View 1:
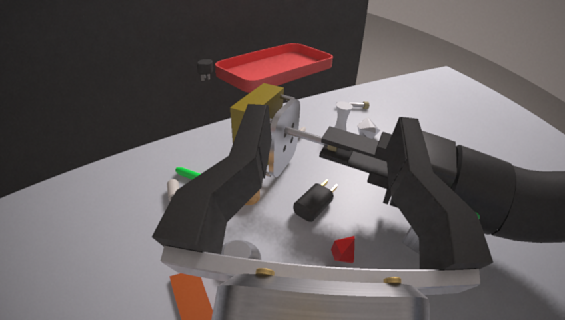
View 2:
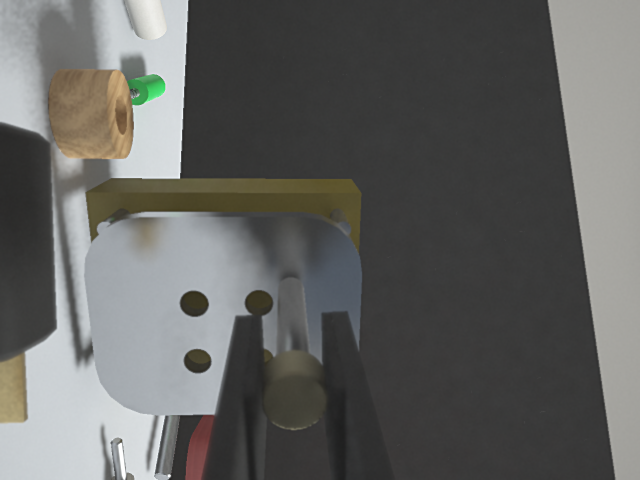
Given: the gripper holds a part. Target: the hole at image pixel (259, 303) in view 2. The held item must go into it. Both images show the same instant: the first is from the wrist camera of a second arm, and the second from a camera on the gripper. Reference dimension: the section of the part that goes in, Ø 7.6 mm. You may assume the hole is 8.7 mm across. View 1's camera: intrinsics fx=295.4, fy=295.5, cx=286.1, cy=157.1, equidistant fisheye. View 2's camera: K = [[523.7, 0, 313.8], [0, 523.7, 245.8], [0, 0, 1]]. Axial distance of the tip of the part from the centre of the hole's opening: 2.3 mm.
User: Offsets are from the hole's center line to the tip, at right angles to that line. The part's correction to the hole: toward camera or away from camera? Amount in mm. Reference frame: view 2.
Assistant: Away from camera, 6.0 mm.
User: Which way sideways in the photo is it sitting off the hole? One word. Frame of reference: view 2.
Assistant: right
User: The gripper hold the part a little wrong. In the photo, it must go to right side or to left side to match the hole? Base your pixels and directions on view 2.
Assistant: Left side
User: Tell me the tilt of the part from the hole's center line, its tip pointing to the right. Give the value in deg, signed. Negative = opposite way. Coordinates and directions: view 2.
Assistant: 0
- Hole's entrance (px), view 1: (285, 134)
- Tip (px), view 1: (285, 129)
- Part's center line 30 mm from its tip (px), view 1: (312, 137)
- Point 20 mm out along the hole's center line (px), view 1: (302, 139)
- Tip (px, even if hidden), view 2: (290, 288)
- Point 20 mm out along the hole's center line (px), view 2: (255, 333)
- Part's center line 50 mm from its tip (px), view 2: (294, 379)
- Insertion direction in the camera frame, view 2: [-0.06, -0.30, 0.95]
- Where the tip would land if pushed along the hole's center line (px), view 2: (290, 285)
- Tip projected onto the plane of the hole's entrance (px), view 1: (283, 129)
